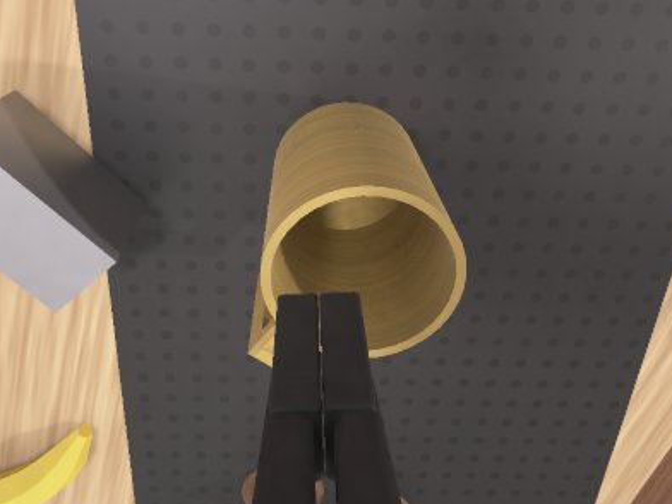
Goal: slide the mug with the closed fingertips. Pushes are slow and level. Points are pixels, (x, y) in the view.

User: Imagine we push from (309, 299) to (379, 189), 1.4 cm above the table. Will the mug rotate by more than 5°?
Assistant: Yes.

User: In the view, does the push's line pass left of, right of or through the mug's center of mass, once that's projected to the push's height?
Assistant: Right of it

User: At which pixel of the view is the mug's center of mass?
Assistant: (342, 217)

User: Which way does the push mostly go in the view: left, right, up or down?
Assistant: up
